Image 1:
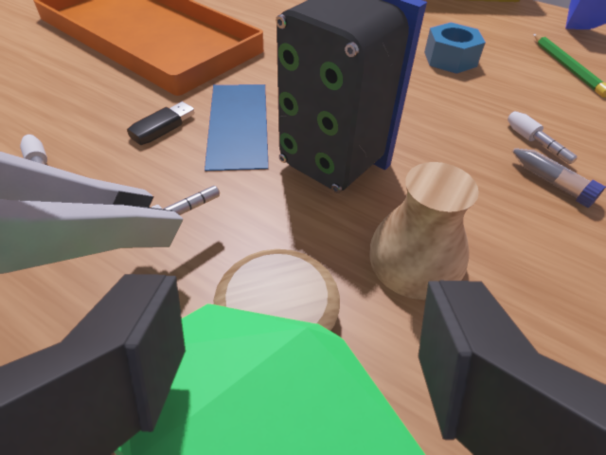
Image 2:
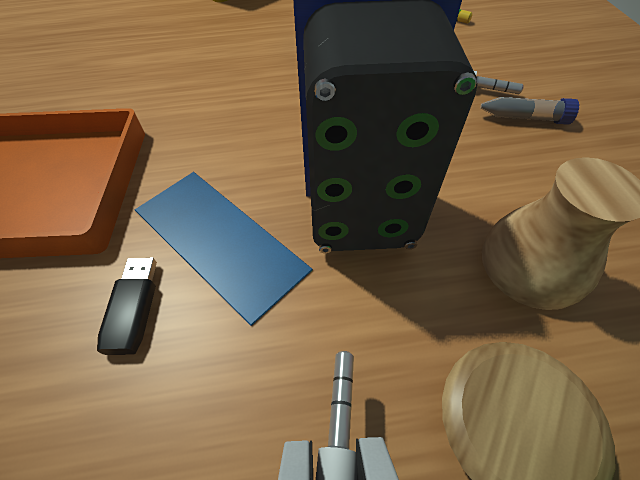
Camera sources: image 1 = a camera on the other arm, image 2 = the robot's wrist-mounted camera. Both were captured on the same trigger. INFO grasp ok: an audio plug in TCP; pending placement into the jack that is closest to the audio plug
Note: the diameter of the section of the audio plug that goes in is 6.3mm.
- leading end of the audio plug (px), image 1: [217, 190]
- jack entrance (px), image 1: [288, 143]
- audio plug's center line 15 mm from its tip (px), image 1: [191, 202]
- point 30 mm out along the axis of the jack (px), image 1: [251, 170]
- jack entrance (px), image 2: [333, 231]
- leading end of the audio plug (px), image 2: [344, 353]
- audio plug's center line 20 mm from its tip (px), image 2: [340, 415]
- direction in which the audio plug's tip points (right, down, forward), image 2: [0.11, -0.78, 0.61]
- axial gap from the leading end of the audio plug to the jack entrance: 54.1 mm
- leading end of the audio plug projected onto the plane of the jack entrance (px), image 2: [334, 227]
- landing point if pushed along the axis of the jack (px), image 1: [288, 139]
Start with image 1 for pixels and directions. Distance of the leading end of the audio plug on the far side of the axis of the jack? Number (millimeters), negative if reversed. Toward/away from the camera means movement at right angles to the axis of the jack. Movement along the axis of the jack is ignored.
-2.3
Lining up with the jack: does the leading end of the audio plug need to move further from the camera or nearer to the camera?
further
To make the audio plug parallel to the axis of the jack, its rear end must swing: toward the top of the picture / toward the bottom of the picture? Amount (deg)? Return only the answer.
9° down
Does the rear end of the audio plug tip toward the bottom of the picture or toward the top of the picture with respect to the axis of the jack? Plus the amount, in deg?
9° up
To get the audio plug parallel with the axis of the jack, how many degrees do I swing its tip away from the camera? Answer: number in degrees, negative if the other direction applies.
2
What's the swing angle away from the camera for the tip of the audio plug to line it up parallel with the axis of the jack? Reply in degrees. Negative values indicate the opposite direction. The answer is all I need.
2
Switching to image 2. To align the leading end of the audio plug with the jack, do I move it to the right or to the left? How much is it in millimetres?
0.4 mm left
